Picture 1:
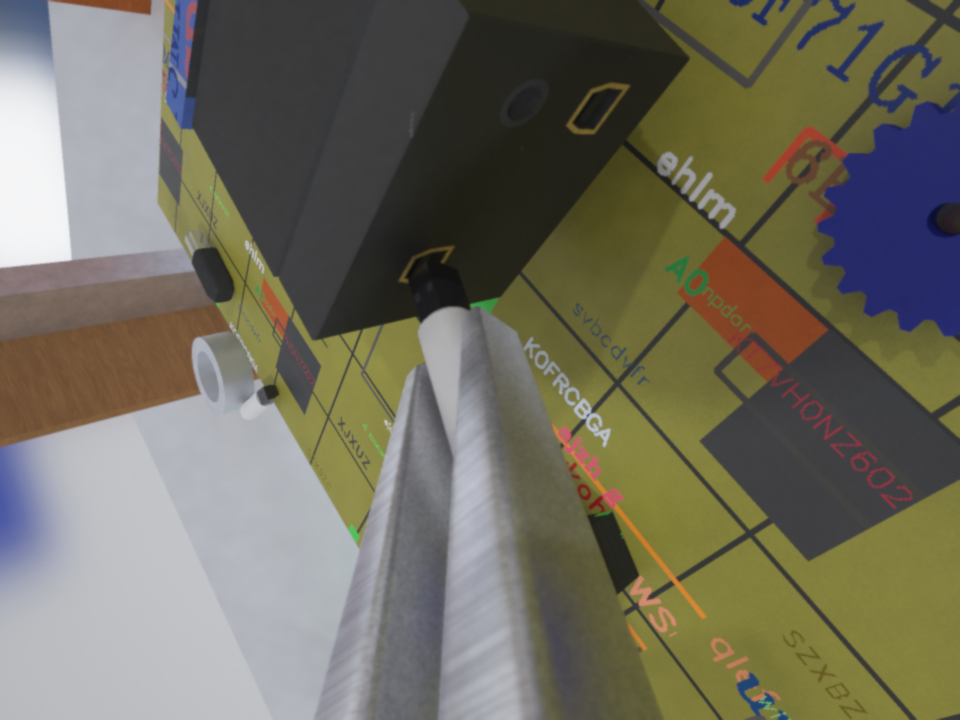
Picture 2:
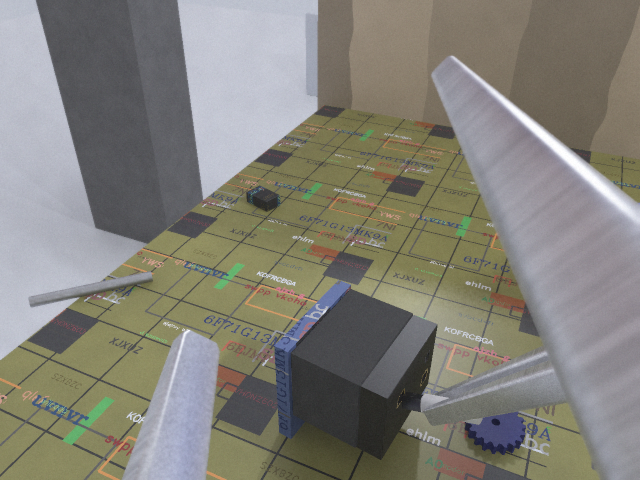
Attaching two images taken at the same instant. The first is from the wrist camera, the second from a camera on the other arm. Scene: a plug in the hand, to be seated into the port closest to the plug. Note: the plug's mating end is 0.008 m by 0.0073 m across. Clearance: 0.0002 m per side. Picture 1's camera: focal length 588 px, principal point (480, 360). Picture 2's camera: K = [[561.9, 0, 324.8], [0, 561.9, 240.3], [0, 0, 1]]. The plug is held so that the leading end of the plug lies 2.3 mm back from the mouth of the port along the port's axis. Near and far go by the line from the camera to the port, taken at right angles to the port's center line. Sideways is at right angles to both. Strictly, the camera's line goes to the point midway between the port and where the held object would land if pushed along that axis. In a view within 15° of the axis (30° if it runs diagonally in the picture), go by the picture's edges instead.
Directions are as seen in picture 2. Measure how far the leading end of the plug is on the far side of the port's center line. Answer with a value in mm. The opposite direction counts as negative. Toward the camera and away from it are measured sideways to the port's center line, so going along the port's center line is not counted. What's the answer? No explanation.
-0.1

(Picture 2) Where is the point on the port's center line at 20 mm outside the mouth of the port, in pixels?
(433, 412)

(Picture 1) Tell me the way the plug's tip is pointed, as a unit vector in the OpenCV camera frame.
[-0.28, -0.82, 0.49]

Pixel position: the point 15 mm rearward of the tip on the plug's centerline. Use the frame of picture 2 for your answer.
(428, 404)

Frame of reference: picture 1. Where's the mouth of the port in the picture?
(425, 265)

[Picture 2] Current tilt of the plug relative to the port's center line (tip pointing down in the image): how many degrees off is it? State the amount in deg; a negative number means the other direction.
12.6

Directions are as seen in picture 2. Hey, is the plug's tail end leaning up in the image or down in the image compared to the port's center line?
up

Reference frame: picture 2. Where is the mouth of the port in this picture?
(401, 397)

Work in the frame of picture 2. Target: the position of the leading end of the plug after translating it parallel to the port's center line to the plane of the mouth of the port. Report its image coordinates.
(400, 397)

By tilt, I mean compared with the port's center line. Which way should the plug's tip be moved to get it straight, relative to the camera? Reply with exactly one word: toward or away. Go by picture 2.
toward

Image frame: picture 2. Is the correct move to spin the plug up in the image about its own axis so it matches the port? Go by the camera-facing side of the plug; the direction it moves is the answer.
no

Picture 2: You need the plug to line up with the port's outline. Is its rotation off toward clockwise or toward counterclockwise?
It's off toward clockwise.

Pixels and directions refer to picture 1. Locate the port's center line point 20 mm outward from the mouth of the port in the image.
(477, 348)

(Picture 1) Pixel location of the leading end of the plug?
(430, 275)

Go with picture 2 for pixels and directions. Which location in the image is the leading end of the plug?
(404, 399)

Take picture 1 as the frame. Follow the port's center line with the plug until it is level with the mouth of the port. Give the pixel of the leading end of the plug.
(424, 266)

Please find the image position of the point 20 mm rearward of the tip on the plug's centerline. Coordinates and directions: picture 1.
(457, 359)
